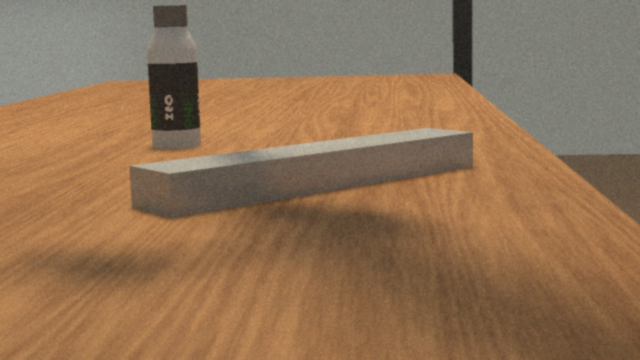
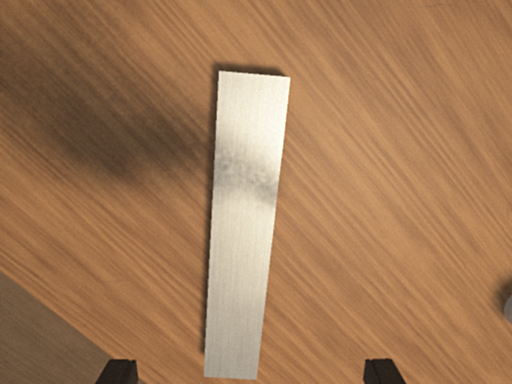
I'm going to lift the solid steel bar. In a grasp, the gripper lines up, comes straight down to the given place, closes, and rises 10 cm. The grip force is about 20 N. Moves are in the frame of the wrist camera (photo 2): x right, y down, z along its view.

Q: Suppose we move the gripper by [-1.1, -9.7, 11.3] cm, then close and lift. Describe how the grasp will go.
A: It swings in the fingers, since they grip too far from its center of mass.

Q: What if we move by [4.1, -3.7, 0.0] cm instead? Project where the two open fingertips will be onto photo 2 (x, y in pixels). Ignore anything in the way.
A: [242, 274] and [467, 274]

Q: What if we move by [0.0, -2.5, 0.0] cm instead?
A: [137, 304] and [363, 304]

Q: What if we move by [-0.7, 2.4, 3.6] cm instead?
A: [147, 382] and [327, 382]
